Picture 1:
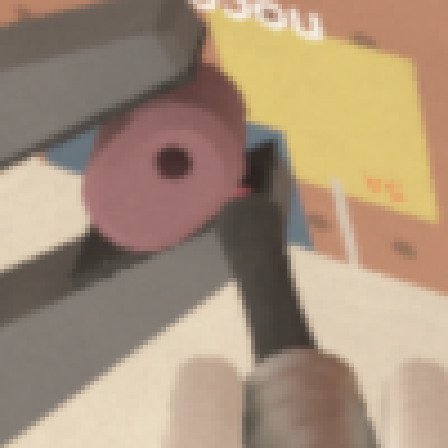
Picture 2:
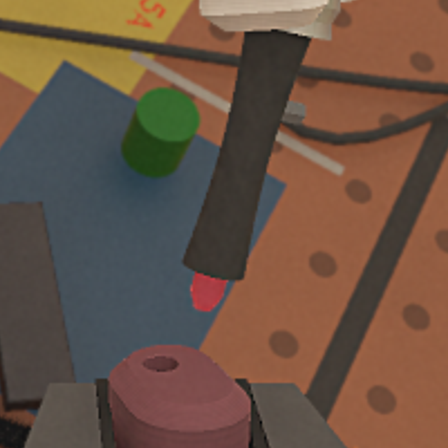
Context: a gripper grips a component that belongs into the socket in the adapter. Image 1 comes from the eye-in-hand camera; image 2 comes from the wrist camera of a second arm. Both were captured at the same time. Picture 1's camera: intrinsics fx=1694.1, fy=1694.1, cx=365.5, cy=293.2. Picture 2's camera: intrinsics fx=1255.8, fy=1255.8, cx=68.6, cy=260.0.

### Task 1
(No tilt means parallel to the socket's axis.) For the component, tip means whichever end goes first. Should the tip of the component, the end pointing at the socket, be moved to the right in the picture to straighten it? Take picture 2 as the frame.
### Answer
Yes
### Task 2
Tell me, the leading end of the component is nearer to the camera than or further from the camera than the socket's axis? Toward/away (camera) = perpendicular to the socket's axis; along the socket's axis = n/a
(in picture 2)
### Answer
further
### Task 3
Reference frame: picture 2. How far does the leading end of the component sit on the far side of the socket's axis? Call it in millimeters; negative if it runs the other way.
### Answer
6.1
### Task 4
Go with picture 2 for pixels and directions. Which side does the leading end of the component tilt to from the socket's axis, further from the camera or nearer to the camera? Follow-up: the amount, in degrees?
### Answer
nearer, 7°
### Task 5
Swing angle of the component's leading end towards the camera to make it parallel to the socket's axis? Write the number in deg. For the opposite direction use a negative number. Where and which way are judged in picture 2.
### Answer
-7
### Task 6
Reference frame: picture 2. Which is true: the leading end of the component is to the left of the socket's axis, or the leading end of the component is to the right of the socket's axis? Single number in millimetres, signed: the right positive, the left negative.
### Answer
4.4
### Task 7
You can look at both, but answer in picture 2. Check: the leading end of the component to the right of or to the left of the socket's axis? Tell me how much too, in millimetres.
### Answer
right, 4.4 mm
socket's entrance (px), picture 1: (173, 163)
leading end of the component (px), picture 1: (241, 196)
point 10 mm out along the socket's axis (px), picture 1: (166, 203)
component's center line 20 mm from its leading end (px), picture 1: (274, 313)
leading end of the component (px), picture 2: (202, 308)
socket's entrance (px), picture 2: (161, 363)
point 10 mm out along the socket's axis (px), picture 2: (162, 279)
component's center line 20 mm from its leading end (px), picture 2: (248, 139)
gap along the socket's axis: 4.1 mm
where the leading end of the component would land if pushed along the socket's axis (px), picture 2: (201, 341)
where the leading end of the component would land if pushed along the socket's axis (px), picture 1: (243, 180)
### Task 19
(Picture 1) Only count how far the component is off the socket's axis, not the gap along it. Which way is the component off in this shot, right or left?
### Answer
It's off to the right.
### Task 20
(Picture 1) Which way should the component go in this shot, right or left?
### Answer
It should go left.
